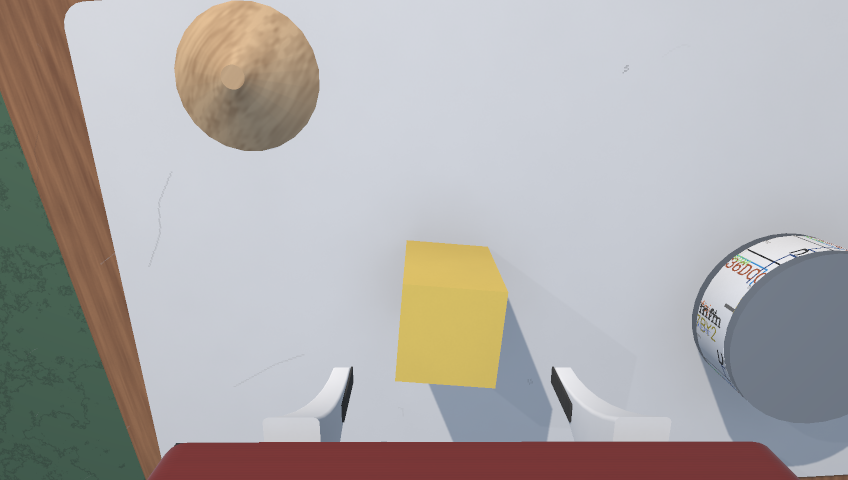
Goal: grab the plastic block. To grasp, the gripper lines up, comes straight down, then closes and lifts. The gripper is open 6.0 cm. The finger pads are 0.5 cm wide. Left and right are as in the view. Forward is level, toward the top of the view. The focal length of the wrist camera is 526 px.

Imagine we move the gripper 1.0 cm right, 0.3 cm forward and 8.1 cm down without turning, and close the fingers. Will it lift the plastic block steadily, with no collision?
Yes.
